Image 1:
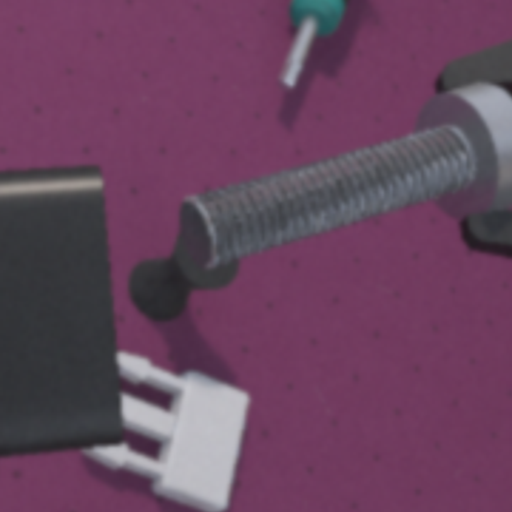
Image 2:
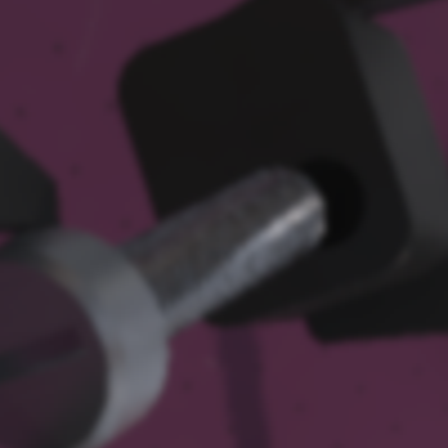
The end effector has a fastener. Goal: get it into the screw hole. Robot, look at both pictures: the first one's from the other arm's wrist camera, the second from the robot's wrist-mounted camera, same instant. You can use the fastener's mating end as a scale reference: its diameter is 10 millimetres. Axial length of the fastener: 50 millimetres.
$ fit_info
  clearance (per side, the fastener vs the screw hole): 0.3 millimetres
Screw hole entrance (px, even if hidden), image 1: (103, 248)
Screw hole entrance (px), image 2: (321, 203)
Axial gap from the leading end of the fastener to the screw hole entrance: 0.012 m
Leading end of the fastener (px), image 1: (195, 233)
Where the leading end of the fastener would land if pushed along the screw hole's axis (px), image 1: (102, 240)
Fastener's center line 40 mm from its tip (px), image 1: (440, 161)
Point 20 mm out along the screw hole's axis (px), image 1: (257, 236)
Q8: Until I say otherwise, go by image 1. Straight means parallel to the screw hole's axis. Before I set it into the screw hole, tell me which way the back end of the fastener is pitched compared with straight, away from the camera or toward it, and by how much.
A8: Away from the camera by 14.6°
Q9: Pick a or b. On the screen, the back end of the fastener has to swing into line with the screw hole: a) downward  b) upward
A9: a
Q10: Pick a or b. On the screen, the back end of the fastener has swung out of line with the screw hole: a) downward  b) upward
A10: b
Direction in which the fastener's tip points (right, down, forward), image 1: [-0.88, 0.29, -0.38]
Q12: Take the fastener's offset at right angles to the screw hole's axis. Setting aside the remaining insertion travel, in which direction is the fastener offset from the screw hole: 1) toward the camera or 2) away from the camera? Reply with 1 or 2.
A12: 2
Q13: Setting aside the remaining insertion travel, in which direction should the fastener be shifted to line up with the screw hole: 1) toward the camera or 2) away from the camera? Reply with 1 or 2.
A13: 1
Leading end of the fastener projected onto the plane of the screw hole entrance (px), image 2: (315, 214)
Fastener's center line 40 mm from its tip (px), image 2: (85, 324)
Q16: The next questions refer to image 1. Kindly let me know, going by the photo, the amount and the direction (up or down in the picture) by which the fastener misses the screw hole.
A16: Up, 1 mm
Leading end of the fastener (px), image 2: (284, 211)
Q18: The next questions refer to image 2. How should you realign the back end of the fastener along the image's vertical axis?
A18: Tilt it up
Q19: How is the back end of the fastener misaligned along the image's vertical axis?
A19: Tilted down
